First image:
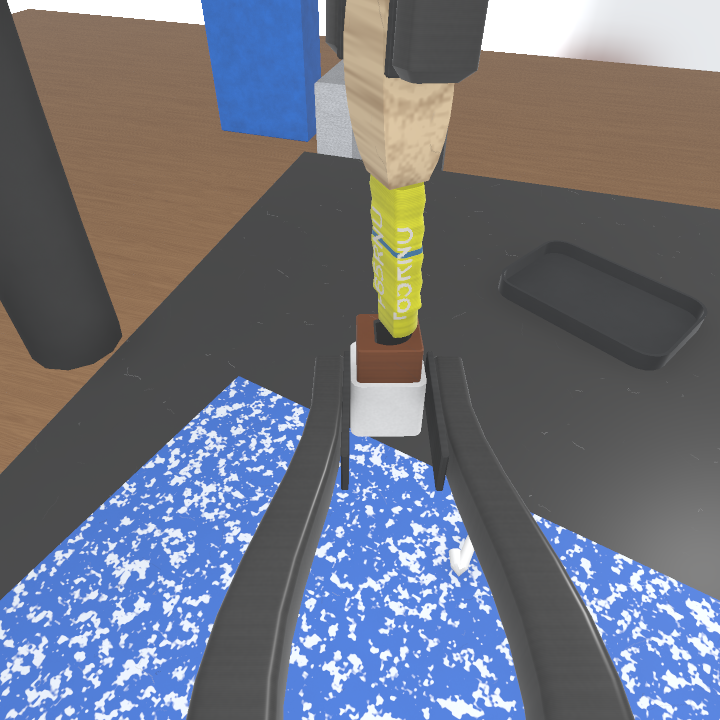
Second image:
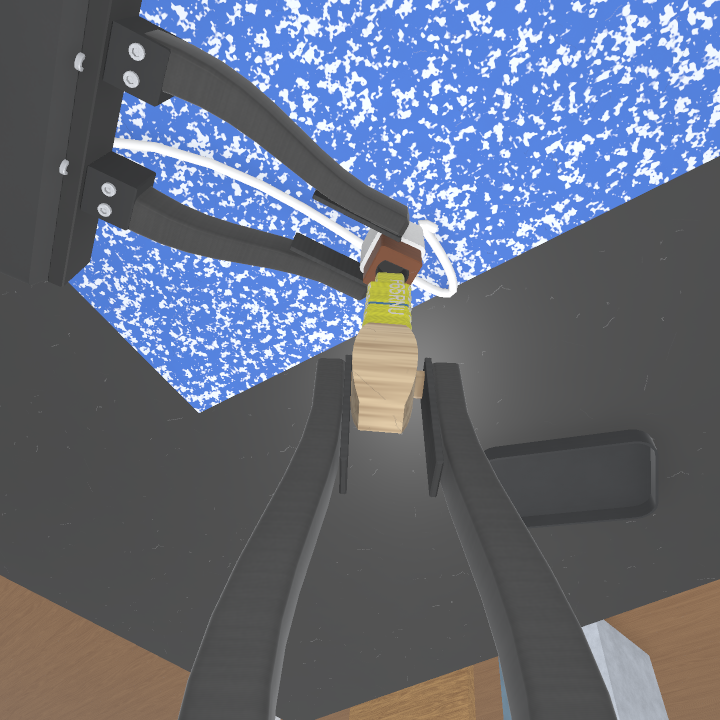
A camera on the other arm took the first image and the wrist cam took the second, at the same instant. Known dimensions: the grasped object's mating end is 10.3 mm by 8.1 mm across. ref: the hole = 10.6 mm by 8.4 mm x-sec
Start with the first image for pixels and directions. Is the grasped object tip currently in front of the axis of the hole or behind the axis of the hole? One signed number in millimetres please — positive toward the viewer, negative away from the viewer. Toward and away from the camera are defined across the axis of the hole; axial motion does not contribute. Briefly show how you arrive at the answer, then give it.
The first image: tip at x=396, y=325, hole at x=388, y=331
The second image: tip at x=389, y=280, hole at x=392, y=273
Let g be the gap along the axis, d the offset away from the first image's camera, and s the offset to the right in the first image
s ≈ 1.8 mm
In the first image it looks 1.6 mm out along the axis: 0.81 g + 0.58 d = 1.6
In the second image it looks -0.8 mm across the axis (right is positive): 0.84 d - 0.55 s = -0.8
Solving: g = 1.8 mm, d = 0.2 mm
Answer: -0.2

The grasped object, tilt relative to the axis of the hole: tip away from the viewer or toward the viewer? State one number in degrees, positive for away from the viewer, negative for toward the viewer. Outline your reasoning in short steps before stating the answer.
If it were straight, the grasped object would be seen about 55° from end-on
It's seen about 52° from end-on
Its tail end leans 55 - 52 = 3° toward the viewer, so its tip points away from the viewer
Answer: +3

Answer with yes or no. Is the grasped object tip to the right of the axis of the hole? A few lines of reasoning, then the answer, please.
Tip at x=396, y=325, hole at x=388, y=331
Gap along the axis ≈ 1.8 mm
Pushed straight in, it lands at x=396, y=331
Its miss has a component of 7.3 px to the right
Scale that way ≈ 4.01 px/mm
Offset = 7.3 / 4.01 = 1.8 mm
Answer: yes

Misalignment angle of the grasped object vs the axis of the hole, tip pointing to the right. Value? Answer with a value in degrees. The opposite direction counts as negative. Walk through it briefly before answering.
Tip at x=396, y=325
50 mm back along its center line: x=397, y=114
If it were straight, that would be at x=410, y=109
The difference has a component of 12.8 px to the left
At about 5.32 px/mm, that's 12.8 / 5.32 = 2.4 mm
Its tail end leans asin(2.4 / 50) = 3° that way, so its tip points to the right
Answer: +3

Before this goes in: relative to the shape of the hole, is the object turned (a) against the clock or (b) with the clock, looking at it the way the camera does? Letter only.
a

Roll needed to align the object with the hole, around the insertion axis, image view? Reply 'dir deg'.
cw 23
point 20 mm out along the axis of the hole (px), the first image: x=392, y=259
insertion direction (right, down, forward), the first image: [-0.01, 0.78, 0.62]
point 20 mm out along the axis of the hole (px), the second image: x=392, y=303
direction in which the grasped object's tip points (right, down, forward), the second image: [0.07, -0.55, 0.83]
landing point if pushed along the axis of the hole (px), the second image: x=389, y=277
